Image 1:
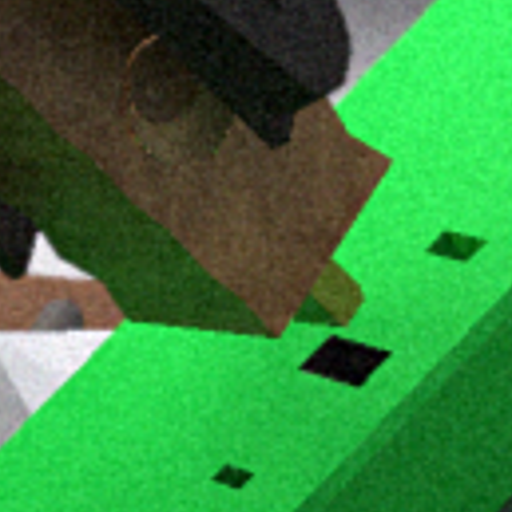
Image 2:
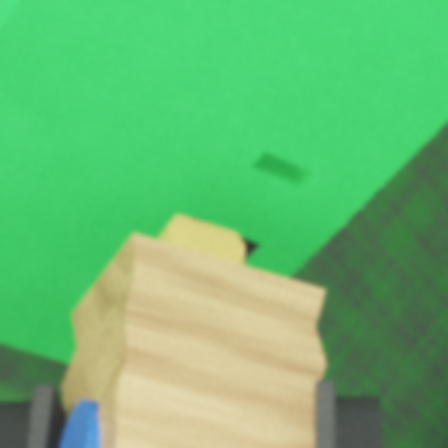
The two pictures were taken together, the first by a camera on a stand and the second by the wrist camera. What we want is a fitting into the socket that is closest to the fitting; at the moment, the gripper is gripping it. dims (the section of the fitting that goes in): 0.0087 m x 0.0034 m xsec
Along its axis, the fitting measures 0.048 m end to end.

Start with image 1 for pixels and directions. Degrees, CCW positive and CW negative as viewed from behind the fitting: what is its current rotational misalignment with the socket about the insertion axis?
6.5°
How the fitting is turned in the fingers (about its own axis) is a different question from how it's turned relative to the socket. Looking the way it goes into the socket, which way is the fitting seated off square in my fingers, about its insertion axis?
Clockwise
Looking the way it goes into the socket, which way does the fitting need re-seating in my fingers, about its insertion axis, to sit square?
Counterclockwise
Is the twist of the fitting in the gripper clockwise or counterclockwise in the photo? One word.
clockwise
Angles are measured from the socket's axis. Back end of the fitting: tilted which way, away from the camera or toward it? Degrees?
Toward the camera, 3.3°
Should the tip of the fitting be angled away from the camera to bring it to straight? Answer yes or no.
no
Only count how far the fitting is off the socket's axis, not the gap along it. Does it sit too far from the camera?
Yes.
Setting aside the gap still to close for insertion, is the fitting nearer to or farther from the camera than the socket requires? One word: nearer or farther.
farther
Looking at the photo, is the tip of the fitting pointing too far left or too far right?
It's pointing too far right.
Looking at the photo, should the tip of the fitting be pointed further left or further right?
It should be pointed further left.
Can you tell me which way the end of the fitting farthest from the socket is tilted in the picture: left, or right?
Left
